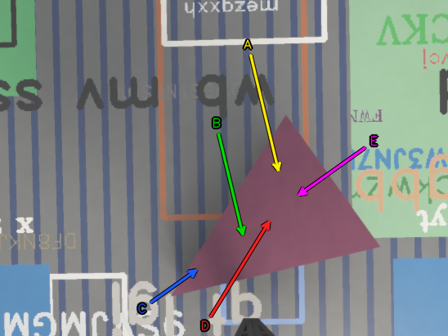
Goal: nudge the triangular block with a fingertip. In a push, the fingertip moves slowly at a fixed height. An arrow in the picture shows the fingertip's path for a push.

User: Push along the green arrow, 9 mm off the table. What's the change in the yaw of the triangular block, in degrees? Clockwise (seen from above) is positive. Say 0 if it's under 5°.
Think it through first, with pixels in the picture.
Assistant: The push goes from [218, 134] to [242, 233].
In the picture, it goes mostly down.
The center of mass is at [273, 218].
The push's line passes left of the center of mass.
Pushing down, left of the center of mass, turns it counterclockwise.
Answer: -23
